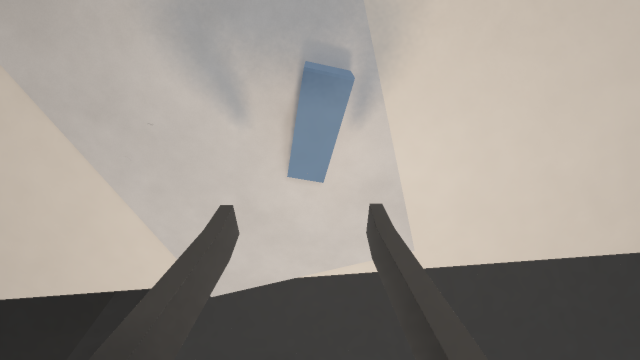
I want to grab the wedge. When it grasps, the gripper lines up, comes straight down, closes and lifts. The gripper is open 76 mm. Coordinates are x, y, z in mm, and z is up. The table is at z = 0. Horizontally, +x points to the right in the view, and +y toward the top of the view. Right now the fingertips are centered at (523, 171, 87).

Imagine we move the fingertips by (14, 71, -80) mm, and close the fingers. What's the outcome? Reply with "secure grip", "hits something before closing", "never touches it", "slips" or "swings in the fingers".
secure grip
